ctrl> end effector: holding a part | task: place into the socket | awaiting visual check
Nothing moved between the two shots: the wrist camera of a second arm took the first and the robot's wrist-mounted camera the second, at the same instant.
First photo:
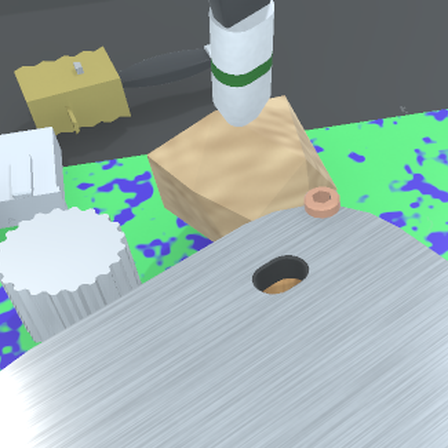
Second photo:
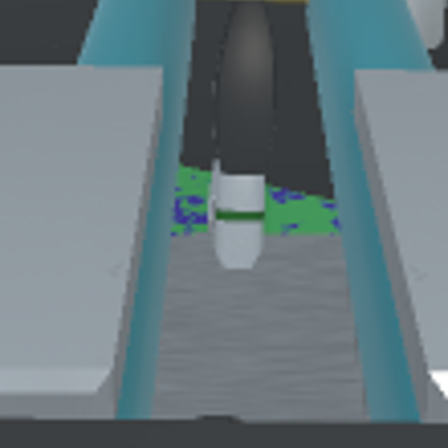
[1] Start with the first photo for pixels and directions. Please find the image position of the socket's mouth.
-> [280, 274]
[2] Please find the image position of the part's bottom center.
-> [242, 113]
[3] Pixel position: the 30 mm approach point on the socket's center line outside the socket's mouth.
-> [251, 69]
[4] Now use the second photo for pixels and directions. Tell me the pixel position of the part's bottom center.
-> [237, 266]
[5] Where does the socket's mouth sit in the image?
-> [218, 427]
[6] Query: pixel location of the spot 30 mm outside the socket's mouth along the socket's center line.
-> [222, 240]
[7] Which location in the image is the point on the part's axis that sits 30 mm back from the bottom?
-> [246, 61]
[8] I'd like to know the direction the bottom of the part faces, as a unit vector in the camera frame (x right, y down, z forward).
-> [-0.05, 0.99, -0.10]
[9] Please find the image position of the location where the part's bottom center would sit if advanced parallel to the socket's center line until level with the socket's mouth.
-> [233, 427]
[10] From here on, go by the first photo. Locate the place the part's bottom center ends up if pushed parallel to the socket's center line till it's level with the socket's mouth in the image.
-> [269, 282]
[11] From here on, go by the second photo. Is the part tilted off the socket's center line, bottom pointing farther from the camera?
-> no
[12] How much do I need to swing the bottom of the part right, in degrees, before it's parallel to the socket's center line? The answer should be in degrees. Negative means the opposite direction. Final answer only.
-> 1.5
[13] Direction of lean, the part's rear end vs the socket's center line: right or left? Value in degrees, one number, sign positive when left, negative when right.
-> -1.5
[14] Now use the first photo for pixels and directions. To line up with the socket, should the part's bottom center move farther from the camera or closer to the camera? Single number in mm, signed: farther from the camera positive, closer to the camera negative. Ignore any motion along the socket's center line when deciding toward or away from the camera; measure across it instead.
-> 1
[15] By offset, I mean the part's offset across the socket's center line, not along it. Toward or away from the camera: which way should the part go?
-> Away from the camera
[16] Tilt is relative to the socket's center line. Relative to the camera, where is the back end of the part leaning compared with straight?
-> Toward the camera
